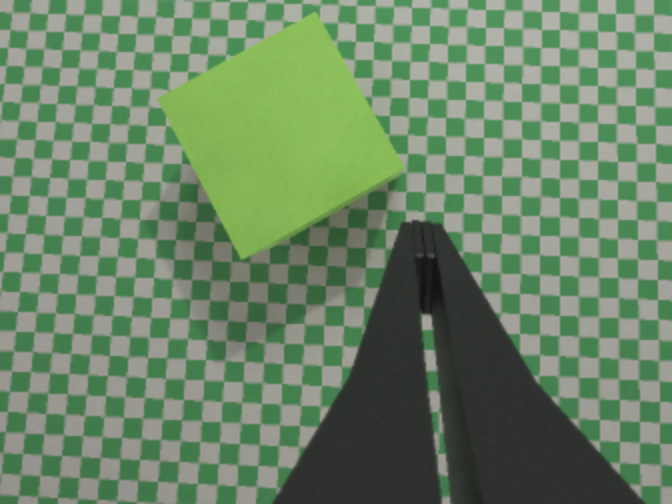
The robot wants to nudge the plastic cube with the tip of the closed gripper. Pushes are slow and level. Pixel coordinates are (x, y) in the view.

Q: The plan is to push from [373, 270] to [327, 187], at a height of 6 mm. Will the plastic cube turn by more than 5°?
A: No
